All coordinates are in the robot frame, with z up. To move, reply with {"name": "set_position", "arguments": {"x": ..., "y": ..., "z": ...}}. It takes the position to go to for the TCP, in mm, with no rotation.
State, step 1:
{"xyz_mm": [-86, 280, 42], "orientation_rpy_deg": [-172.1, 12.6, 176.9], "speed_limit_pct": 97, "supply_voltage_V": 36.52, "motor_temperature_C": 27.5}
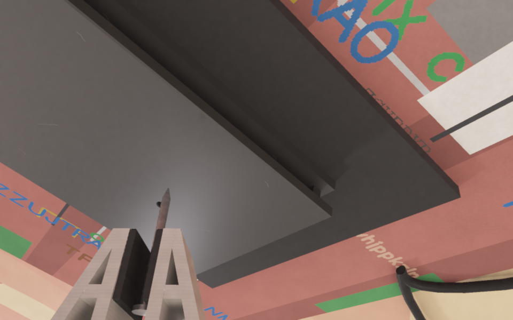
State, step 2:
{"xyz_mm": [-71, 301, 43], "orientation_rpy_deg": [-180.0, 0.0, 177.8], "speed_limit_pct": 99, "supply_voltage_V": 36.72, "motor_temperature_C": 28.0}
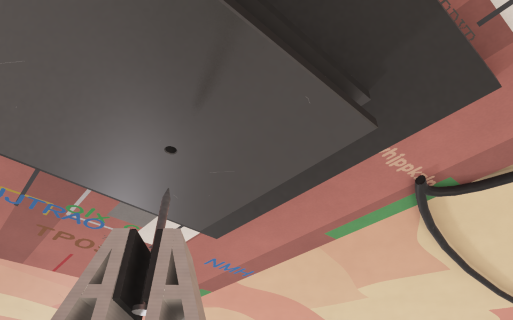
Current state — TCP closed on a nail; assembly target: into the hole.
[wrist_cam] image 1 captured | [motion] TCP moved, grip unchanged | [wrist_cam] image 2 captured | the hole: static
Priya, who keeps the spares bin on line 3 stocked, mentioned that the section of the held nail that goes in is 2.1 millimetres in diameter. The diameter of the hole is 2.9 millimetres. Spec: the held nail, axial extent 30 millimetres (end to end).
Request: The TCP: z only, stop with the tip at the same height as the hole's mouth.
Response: {"name": "set_position", "arguments": {"x": -71, "y": 301, "z": 34}}
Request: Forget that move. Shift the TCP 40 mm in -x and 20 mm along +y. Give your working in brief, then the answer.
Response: Now at [-71, 301, 43]
Move by [-40, 20, 0]
x: -71 - 40 = -111
y: 301 + 20 = 321
z: 43 + 0 = 43
Answer: {"name": "set_position", "arguments": {"x": -111, "y": 321, "z": 43}}
